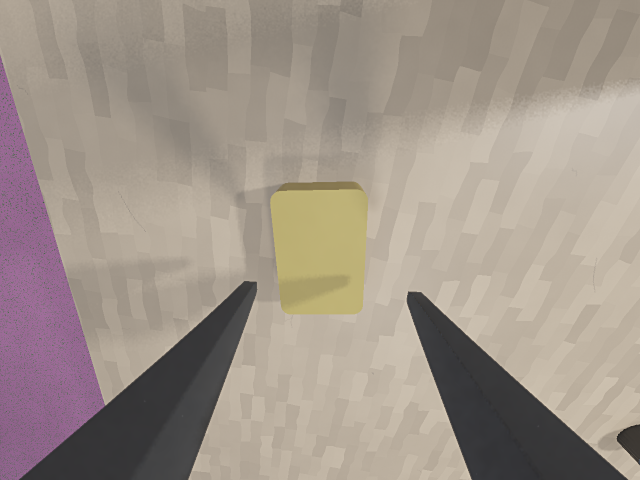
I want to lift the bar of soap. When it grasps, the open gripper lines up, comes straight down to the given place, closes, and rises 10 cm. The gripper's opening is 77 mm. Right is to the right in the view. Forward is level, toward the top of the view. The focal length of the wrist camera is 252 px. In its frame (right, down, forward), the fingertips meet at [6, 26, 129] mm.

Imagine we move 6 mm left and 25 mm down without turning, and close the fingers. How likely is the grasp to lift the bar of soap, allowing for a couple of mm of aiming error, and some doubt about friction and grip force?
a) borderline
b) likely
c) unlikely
c

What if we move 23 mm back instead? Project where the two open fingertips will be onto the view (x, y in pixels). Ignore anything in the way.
[261, 322] and [401, 331]

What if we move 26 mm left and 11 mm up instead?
[197, 297] and [358, 307]

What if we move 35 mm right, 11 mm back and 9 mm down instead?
[325, 293] and [463, 302]

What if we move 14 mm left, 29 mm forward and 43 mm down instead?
[247, 207] and [370, 215]
